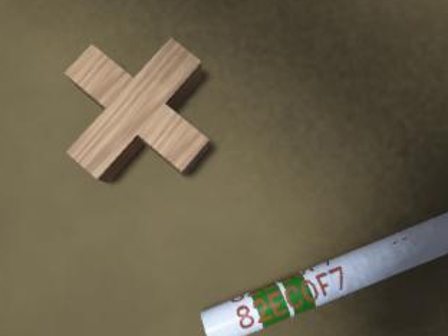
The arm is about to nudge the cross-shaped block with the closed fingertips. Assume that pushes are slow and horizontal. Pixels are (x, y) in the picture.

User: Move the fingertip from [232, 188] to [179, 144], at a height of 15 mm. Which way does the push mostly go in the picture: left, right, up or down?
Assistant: left

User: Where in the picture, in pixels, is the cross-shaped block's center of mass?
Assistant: [139, 112]

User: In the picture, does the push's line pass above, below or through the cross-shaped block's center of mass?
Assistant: Through it

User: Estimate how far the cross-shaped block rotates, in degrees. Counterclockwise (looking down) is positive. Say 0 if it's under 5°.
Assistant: 0
